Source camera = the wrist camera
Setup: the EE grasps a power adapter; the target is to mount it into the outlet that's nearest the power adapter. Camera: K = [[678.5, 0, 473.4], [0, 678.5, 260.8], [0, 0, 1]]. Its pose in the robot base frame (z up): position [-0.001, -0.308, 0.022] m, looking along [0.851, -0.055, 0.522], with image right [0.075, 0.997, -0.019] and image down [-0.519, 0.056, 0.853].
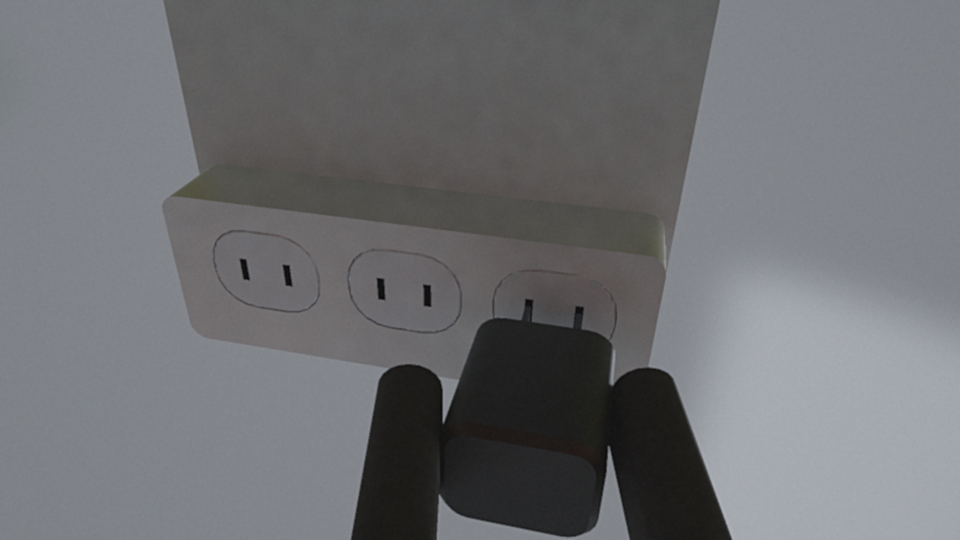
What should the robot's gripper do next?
It's lined up and straight, so guide it straight in.

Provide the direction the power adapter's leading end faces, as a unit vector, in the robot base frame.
[0.99, 0.14, 0.00]

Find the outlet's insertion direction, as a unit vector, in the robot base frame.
[0.99, 0.14, 0.00]

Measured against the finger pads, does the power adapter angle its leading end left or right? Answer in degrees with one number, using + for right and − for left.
+13

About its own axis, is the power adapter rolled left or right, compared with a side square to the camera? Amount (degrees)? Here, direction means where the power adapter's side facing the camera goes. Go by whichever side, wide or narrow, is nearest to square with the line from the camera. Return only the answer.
Left, 5°
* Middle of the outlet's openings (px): x=553, y=313
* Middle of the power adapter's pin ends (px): x=552, y=319
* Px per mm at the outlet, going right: 4.0
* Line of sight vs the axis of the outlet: 36°
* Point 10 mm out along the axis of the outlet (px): x=548, y=337
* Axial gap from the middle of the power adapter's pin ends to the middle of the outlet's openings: 2 mm
